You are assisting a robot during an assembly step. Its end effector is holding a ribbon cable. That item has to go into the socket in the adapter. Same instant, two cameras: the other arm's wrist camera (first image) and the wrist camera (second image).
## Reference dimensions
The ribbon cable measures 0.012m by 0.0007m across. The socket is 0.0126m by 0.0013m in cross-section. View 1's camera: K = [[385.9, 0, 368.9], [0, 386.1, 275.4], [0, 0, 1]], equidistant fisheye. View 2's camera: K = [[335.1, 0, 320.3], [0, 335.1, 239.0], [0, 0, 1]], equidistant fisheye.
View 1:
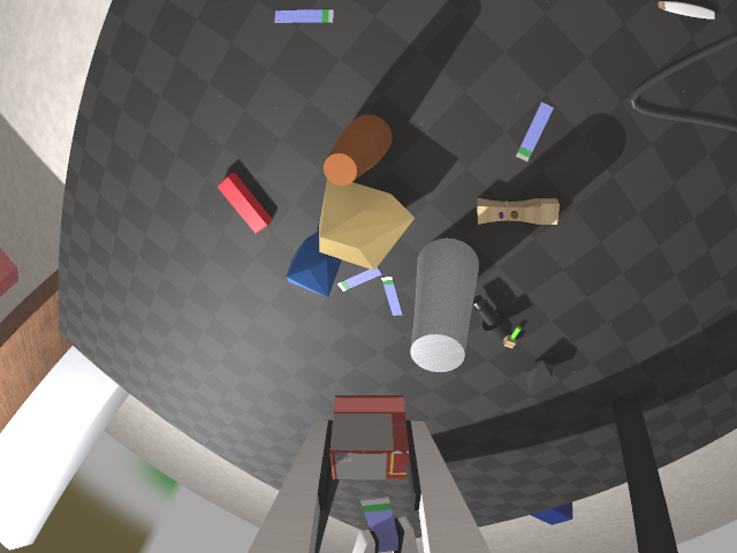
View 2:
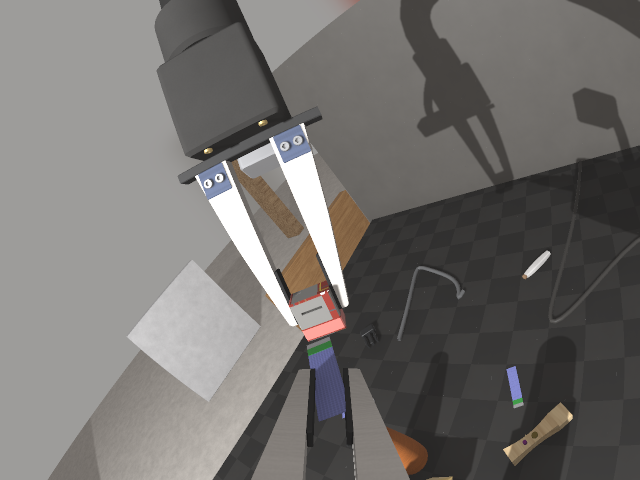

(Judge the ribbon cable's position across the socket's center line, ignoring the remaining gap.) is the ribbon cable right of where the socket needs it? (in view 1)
yes

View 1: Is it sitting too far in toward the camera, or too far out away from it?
Too far out away from it

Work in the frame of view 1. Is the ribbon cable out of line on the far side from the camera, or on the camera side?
On the far side from the camera, 3 mm.

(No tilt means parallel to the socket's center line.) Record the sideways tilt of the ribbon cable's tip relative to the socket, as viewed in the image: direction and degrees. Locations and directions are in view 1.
Left, 8.5°

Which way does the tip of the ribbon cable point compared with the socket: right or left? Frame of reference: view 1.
Left

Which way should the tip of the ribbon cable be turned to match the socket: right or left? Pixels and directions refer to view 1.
Right

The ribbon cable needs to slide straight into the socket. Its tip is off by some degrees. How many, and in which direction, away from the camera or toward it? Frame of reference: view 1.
1.6 degrees, away from the camera.

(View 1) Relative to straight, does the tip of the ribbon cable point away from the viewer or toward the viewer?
away

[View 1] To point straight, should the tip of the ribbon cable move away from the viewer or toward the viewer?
toward
